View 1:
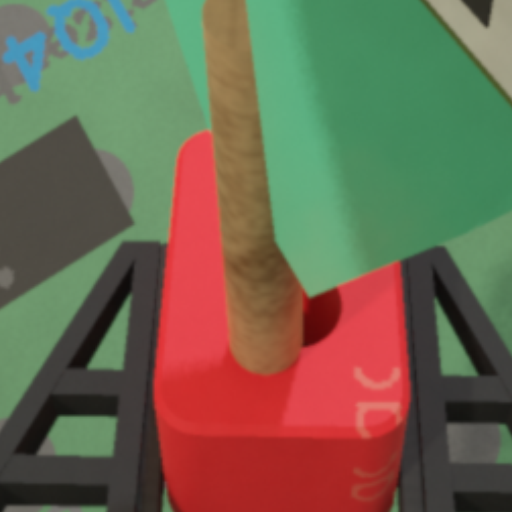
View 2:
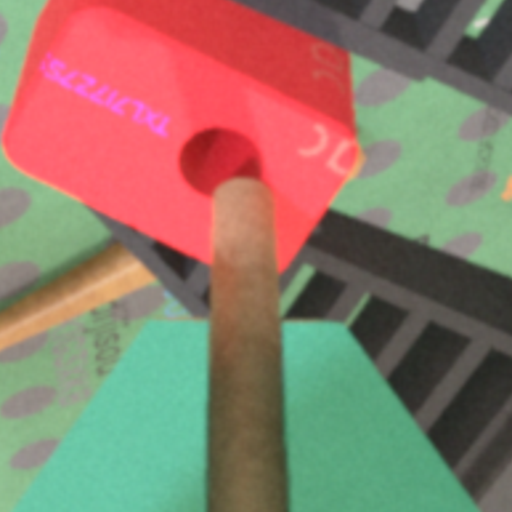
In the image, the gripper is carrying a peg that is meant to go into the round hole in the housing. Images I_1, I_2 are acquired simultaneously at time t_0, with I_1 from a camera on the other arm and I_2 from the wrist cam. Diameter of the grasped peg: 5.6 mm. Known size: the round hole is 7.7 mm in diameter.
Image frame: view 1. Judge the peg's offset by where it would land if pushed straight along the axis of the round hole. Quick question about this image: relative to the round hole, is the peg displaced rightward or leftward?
It's displaced leftward.

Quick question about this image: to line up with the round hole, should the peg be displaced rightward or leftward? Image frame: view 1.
It should be displaced rightward.

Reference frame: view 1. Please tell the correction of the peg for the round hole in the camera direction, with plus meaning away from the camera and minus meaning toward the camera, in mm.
+3.4 mm

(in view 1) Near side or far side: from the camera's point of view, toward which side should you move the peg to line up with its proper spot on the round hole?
Far side

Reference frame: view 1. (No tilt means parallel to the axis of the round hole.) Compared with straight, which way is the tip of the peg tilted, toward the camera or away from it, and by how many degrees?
Away from the camera, 3°

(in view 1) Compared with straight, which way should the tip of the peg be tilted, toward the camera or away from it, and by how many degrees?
Toward the camera, 3°
